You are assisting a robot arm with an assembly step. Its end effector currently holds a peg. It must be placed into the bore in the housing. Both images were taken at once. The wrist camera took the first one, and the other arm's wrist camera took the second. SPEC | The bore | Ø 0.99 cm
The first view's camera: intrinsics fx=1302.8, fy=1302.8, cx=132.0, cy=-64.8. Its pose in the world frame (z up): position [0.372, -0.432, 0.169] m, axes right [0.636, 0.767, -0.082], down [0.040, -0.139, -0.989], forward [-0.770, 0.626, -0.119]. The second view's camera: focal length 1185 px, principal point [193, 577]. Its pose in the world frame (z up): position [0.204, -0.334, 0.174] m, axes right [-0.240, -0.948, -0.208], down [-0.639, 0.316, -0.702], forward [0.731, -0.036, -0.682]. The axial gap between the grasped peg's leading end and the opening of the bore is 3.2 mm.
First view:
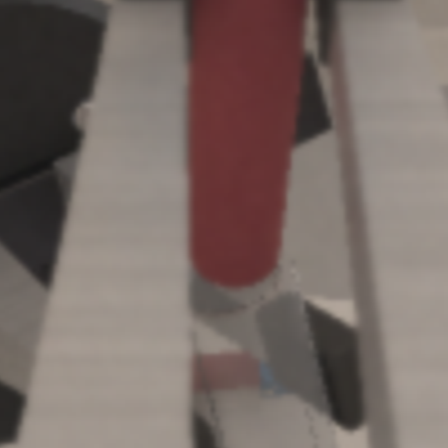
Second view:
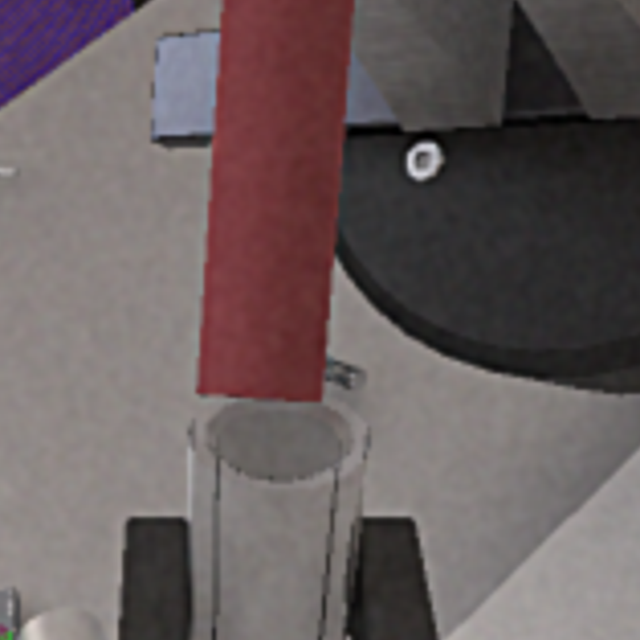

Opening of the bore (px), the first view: [225, 279]
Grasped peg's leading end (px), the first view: [233, 245]
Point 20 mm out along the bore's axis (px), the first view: [179, 101]
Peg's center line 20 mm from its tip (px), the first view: [240, 129]
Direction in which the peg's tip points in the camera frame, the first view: [0.02, 0.70, 0.72]
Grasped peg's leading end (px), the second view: [259, 398]
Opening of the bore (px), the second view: [279, 434]
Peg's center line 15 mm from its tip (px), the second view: [274, 194]
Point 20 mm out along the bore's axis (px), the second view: [293, 184]
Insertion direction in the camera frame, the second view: [0.00, 0.75, 0.66]
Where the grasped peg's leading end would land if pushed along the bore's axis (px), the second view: [257, 433]
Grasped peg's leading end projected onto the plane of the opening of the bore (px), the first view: [240, 273]
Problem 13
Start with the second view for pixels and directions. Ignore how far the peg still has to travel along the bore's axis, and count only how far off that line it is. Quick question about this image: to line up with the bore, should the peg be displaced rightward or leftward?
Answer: It should be displaced rightward.
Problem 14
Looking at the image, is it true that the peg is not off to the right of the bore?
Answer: Yes
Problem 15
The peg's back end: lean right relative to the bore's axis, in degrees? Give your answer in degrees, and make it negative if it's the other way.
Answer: +1.4
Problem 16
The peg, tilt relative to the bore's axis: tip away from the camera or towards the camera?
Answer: Towards
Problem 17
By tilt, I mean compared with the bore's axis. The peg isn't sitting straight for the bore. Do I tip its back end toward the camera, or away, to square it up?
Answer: Toward
